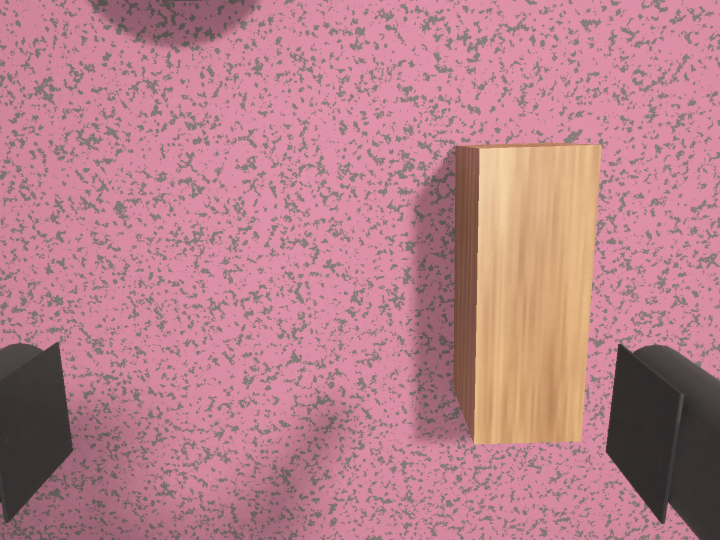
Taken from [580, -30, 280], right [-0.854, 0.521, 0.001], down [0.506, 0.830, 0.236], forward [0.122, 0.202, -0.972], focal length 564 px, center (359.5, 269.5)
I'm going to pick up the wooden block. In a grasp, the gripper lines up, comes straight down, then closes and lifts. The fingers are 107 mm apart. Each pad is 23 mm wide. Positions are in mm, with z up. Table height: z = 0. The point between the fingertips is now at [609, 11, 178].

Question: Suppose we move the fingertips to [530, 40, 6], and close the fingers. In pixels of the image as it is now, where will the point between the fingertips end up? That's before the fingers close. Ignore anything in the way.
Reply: [520, 204]

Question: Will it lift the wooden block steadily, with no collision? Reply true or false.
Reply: true

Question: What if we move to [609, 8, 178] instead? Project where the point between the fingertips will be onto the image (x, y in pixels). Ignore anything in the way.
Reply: [329, 384]

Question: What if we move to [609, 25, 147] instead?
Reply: [372, 385]

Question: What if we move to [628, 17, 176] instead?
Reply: [276, 460]

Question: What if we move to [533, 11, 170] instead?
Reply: [674, 190]

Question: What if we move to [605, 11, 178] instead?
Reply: [357, 388]
